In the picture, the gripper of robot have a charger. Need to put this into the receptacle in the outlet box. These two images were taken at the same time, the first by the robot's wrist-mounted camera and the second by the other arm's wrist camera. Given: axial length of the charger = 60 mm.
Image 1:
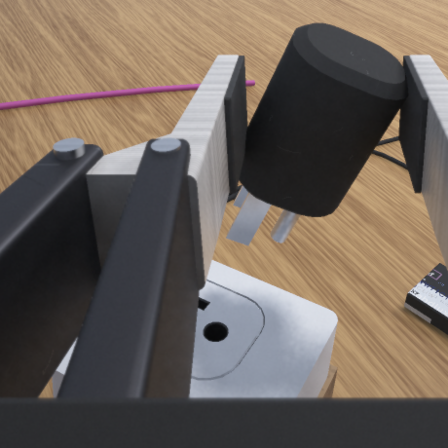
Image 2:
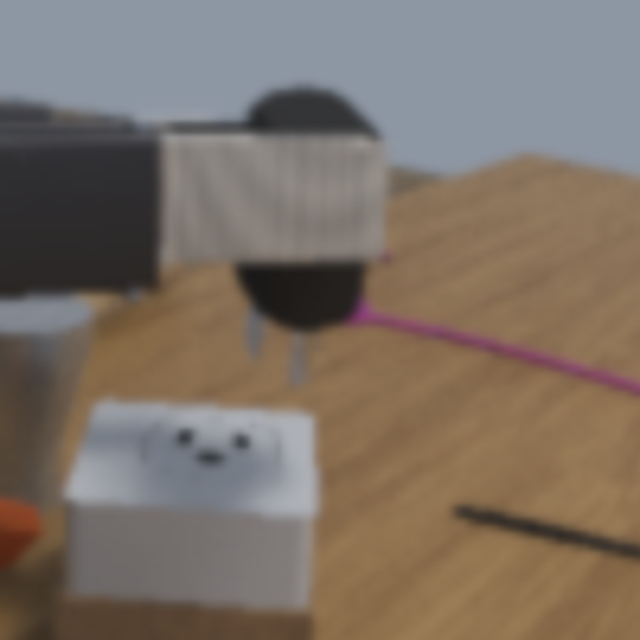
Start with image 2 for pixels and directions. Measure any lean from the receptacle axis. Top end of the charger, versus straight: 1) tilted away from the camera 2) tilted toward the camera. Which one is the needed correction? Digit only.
1
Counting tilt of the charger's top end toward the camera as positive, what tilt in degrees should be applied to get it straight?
-19°
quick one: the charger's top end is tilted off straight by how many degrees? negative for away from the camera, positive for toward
+19°
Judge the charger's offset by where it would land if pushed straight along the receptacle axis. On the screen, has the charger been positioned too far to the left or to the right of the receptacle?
It has been positioned too far to the right.
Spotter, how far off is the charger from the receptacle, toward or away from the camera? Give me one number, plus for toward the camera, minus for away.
+8 mm
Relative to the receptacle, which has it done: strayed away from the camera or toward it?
toward
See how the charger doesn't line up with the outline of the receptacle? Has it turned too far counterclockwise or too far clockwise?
counterclockwise
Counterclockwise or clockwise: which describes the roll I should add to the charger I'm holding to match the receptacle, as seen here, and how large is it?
Clockwise, 24°.
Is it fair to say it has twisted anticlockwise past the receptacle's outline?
Yes
